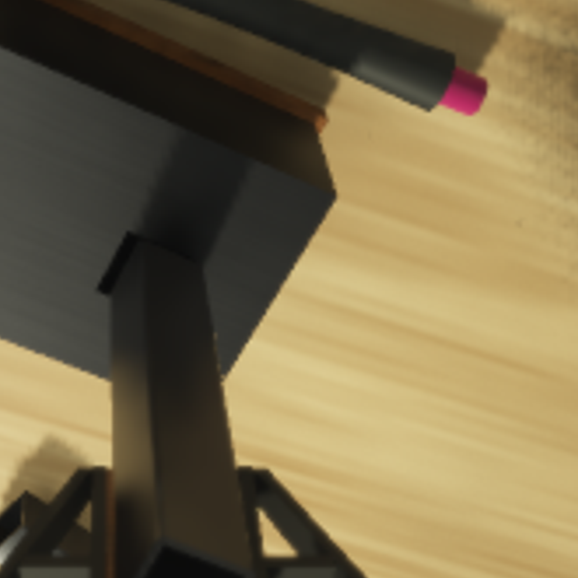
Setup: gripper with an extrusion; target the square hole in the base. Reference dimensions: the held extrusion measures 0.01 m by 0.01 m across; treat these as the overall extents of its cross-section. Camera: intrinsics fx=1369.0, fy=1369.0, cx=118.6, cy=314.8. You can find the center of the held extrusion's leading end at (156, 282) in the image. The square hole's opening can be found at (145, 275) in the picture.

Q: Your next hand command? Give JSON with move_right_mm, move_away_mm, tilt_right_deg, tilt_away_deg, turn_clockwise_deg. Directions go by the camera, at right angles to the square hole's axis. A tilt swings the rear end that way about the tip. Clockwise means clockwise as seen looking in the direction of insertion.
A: {"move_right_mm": -1.5, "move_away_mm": -0.8, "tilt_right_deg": -1, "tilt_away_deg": 5, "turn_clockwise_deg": -1}

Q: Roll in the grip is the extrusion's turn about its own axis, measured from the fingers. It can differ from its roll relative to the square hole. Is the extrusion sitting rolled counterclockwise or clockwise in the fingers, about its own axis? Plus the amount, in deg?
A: 26 degrees clockwise
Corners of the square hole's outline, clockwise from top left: (127, 230), (196, 259), (162, 318), (95, 290)
